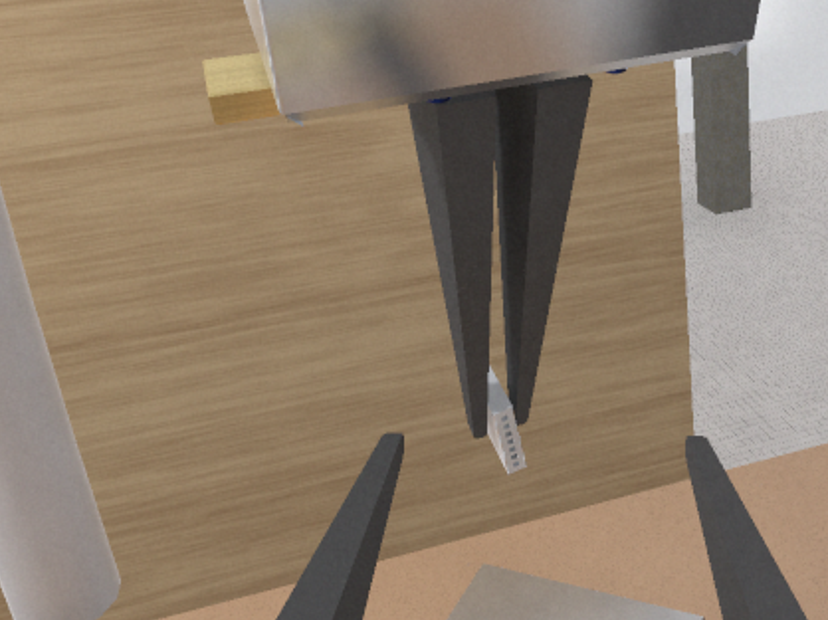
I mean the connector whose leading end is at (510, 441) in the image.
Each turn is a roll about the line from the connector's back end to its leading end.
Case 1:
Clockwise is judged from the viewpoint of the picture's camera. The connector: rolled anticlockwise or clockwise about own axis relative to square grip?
Anticlockwise
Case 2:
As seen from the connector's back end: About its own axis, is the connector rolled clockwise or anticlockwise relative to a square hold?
Clockwise
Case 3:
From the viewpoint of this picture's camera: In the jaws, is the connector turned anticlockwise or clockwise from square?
Anticlockwise
